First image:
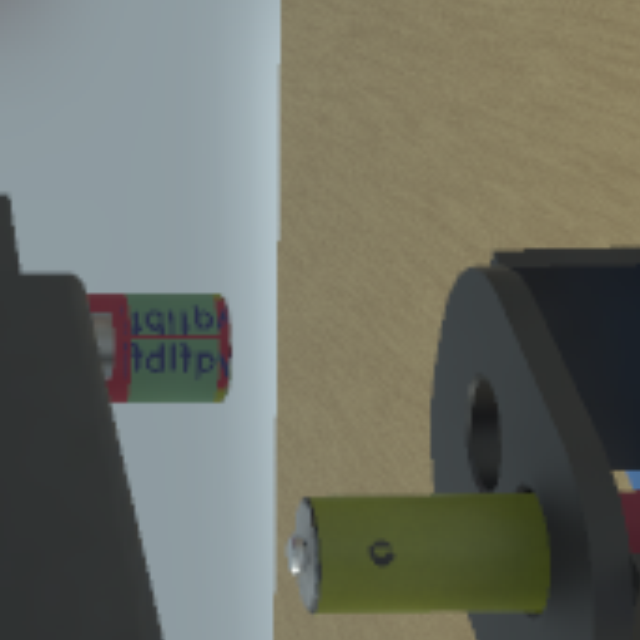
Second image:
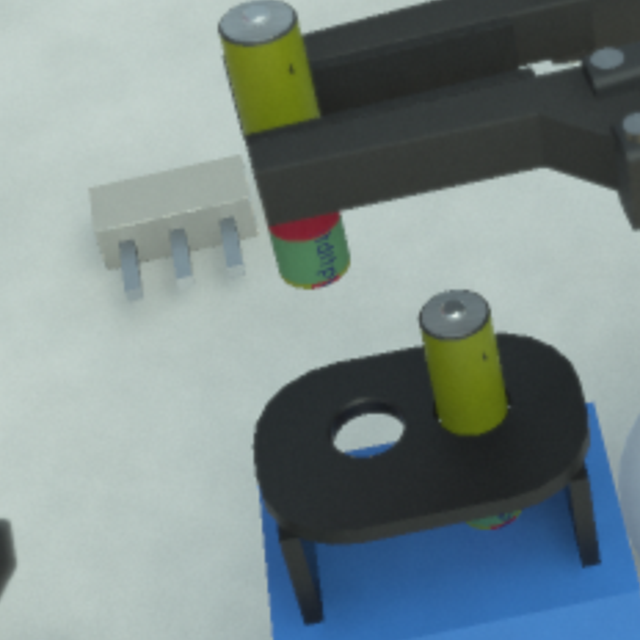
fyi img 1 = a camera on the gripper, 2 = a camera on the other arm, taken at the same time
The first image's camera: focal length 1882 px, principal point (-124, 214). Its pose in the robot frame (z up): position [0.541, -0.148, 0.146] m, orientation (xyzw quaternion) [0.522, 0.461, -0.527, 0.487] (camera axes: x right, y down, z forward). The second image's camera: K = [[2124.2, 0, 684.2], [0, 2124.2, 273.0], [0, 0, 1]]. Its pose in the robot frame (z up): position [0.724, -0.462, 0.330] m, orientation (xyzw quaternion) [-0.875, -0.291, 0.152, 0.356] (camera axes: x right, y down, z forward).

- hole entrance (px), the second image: (366, 426)
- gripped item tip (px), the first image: (223, 347)
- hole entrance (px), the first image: (482, 434)
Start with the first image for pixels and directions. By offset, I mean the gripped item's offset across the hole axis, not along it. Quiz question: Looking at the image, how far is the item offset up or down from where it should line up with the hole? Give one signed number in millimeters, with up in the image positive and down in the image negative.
+9 mm
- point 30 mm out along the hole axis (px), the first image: (173, 440)
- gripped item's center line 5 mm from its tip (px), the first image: (171, 347)
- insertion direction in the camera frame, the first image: [1.00, -0.02, -0.03]
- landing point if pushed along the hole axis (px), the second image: (345, 384)
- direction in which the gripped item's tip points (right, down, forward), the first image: [1.00, 0.00, 0.00]
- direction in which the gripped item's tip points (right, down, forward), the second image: [0.06, 0.73, 0.68]
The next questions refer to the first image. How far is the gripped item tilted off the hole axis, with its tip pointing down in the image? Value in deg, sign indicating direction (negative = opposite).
1
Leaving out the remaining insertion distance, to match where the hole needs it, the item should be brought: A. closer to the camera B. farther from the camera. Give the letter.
B
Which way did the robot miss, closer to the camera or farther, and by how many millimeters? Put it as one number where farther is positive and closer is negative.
-4 mm
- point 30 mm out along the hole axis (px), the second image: (331, 285)
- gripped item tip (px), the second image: (315, 266)
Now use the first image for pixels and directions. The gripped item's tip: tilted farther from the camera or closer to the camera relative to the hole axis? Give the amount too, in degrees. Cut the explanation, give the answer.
2° farther
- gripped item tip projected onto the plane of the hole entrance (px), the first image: (490, 342)
